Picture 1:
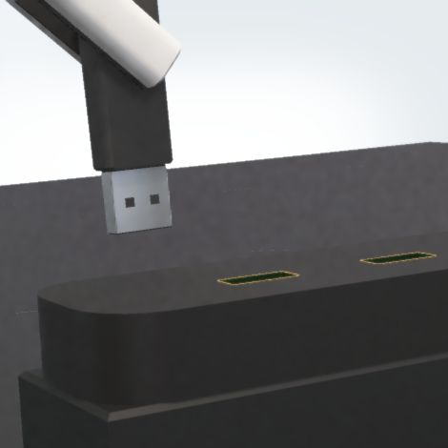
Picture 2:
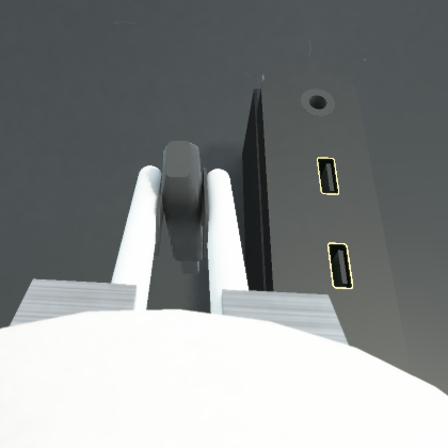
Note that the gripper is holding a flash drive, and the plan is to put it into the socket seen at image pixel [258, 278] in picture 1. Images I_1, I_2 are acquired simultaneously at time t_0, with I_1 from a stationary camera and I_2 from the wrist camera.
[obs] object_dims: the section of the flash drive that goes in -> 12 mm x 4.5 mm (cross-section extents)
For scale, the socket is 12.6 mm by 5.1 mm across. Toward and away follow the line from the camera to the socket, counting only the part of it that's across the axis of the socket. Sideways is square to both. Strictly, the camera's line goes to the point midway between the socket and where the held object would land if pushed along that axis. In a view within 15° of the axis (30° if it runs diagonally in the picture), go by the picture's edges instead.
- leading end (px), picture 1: (140,230)
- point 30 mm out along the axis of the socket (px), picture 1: (252,93)
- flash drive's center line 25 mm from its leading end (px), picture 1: (126,98)
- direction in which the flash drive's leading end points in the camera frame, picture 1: [0.10, 0.98, 0.17]
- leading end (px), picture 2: (191,252)
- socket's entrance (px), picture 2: (340,265)
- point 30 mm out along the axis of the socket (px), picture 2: (367,218)
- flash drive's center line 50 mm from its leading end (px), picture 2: (179,163)
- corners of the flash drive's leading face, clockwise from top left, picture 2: (184,232), (199,232), (198,274), (182,273)
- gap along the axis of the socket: 3.6 mm
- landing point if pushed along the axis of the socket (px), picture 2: (190,257)
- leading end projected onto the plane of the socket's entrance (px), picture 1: (141,249)

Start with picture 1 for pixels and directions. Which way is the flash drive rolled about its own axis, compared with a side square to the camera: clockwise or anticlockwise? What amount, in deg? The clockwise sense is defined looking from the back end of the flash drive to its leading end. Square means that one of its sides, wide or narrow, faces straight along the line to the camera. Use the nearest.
anticlockwise, 26°

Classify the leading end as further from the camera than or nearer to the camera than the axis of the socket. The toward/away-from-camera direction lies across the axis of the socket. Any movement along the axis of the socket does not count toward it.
further

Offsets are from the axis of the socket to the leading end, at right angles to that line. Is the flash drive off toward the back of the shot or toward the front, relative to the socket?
Toward the back

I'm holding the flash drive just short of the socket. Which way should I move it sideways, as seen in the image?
Right.

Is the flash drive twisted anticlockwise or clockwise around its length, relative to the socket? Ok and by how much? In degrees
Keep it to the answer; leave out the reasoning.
0°

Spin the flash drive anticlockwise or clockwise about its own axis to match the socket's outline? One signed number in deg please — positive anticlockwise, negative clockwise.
0

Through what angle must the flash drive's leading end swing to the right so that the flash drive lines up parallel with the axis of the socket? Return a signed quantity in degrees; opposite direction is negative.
-3

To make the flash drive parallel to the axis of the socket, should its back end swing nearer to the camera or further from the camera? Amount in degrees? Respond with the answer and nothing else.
nearer, 4°

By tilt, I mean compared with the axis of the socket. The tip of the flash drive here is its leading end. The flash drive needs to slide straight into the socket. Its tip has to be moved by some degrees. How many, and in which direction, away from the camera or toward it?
4 degrees, away from the camera.

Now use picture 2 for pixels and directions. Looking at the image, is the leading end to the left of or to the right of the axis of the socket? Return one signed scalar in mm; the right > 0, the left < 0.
-39.9

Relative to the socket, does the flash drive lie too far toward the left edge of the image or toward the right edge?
It lies too far toward the left edge.
